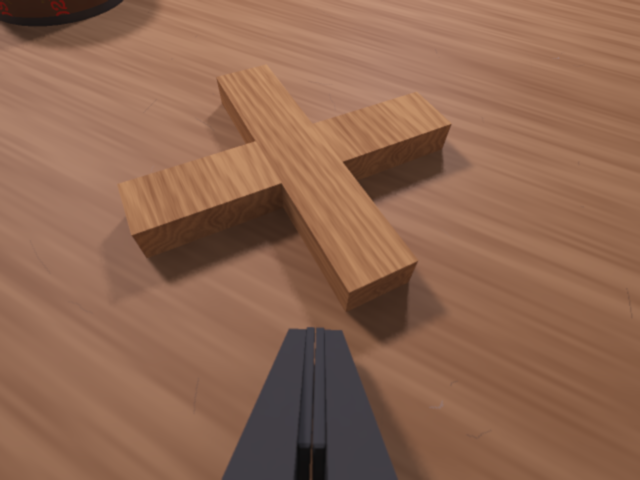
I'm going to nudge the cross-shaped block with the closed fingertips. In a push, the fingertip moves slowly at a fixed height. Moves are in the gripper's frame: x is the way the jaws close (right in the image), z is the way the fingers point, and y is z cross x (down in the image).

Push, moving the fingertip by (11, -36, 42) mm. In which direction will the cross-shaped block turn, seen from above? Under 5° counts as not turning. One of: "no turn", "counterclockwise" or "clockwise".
counterclockwise

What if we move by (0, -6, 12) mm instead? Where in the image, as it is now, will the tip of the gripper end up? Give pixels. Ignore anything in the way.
(316, 306)
